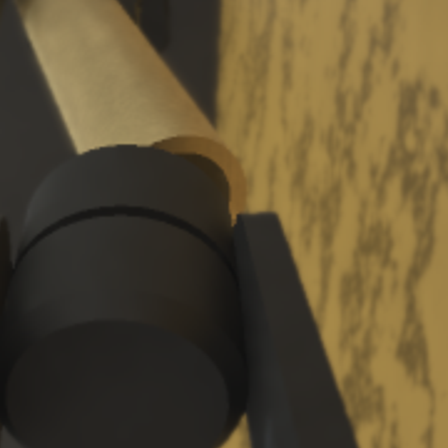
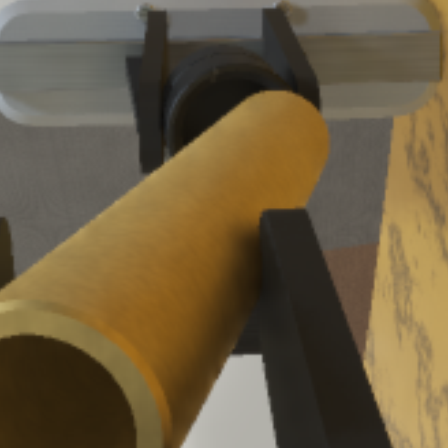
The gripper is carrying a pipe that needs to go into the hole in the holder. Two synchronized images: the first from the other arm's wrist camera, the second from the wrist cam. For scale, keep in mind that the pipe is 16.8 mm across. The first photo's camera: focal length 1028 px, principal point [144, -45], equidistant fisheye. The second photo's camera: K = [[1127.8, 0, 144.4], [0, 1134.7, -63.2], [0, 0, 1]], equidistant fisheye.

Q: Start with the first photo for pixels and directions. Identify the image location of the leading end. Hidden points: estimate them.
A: [178, 201]
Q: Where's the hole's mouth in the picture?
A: [129, 234]
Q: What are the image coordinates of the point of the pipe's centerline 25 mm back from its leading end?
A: [130, 119]
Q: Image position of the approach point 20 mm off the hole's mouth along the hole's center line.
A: [135, 152]
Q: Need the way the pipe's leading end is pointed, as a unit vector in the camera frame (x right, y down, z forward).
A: [0.24, 0.24, -0.94]
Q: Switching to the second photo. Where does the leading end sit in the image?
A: [276, 143]
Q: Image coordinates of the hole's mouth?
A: [236, 133]
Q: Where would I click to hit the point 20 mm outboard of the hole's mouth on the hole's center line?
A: [250, 160]
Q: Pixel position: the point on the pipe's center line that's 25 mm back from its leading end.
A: [251, 174]
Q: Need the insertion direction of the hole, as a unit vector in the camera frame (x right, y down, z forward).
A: [-0.02, -0.02, 1.00]
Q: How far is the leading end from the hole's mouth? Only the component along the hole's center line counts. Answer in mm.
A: 7 mm
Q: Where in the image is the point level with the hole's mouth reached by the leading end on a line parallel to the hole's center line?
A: [270, 135]
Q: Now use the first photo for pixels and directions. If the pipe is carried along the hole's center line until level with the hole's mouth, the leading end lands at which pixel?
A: [179, 231]
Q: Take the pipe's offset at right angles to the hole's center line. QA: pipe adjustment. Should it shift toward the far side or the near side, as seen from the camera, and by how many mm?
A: Far side, 1 mm
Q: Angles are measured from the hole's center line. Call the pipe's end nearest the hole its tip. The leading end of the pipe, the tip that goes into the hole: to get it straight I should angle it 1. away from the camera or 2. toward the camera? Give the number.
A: 1
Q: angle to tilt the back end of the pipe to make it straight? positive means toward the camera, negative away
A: +3°
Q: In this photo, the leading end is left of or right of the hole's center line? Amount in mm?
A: right, 5 mm
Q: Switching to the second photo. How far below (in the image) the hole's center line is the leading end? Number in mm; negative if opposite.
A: 0
